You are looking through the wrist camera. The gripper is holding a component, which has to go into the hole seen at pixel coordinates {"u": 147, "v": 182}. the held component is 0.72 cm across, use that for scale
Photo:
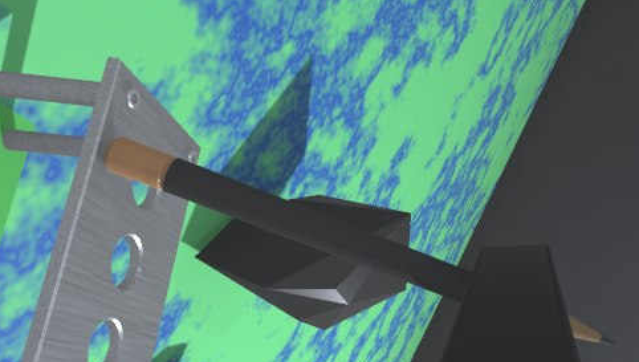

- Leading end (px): [110, 151]
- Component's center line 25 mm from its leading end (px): [242, 201]
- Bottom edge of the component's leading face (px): [105, 163]
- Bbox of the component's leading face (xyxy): [103, 138, 118, 163]
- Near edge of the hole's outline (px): [134, 181]
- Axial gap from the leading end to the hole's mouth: 1.0 mm
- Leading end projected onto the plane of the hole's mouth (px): [105, 150]
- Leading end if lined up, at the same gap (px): [152, 183]
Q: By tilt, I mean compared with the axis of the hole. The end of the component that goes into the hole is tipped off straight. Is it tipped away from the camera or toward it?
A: toward
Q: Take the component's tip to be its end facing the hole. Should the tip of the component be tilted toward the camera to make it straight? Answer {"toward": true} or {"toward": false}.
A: {"toward": false}
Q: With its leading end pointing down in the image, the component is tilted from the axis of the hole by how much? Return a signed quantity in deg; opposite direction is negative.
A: -17
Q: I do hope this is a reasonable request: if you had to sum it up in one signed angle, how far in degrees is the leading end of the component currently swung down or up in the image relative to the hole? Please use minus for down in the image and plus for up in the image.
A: +17°
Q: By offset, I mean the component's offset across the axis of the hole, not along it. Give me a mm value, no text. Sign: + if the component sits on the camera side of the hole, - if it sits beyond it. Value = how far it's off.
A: 16.3
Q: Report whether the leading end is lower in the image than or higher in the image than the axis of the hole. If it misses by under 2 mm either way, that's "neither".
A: Higher
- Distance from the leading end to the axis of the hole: 17.2 mm
